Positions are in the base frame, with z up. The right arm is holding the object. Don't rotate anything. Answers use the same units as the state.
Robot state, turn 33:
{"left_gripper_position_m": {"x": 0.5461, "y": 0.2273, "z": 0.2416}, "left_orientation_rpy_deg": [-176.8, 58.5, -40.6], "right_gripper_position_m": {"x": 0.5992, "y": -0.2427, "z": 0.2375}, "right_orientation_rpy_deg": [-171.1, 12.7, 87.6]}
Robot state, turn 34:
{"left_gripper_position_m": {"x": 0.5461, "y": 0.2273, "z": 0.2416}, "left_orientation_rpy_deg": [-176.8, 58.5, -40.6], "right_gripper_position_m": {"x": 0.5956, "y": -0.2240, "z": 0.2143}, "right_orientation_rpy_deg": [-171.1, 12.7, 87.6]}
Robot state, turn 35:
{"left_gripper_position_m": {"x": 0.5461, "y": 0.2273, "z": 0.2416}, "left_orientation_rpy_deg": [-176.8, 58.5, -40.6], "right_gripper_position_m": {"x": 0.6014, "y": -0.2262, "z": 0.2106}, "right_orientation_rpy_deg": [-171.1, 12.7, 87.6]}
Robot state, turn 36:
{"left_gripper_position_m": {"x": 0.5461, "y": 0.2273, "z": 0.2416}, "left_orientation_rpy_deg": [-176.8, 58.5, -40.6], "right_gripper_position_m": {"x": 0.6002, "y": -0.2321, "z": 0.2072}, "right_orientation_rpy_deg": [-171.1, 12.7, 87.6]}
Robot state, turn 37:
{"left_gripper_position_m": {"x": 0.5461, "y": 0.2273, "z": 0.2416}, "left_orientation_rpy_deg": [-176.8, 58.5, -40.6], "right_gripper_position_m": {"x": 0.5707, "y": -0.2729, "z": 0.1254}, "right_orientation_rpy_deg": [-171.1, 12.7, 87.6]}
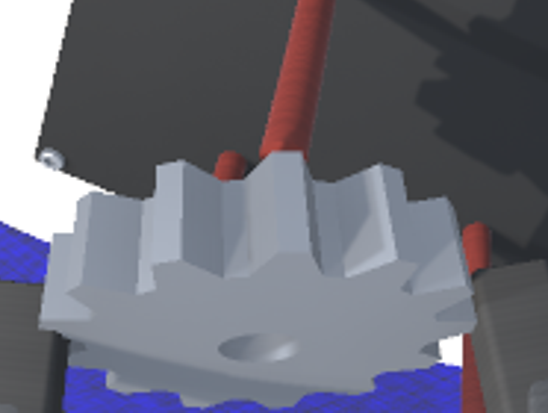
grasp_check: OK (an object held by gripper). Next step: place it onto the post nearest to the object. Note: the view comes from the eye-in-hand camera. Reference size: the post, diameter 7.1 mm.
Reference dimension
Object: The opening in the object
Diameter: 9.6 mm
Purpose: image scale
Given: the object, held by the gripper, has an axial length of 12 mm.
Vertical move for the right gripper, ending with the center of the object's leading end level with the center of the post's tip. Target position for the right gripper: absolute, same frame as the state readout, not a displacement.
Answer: {"x": 0.5707, "y": -0.2729, "z": 0.1018}
